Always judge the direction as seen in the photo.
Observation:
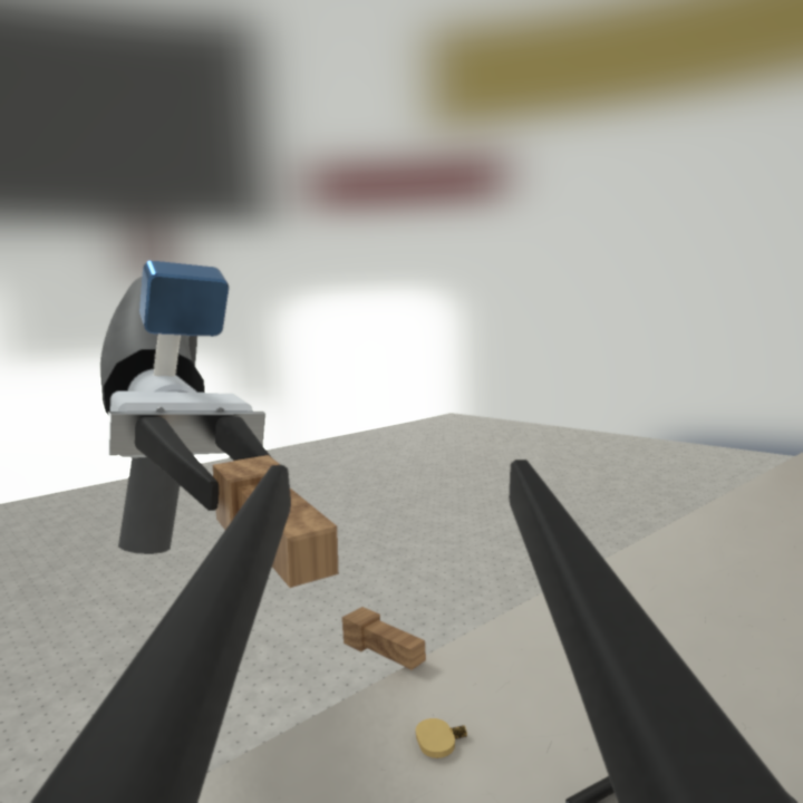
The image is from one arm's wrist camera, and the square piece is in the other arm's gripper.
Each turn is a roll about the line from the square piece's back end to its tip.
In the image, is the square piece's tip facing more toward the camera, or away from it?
Toward

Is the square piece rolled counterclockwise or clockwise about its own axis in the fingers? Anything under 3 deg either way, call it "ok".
Counterclockwise
